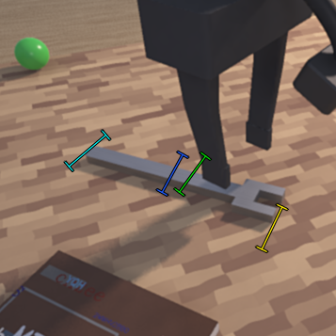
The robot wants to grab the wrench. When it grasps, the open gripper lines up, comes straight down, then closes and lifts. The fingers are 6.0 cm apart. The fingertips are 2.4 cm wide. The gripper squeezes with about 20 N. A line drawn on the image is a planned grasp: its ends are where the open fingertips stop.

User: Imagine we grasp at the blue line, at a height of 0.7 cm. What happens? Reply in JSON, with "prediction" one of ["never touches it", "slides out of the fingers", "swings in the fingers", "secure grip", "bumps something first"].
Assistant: {"prediction": "secure grip"}
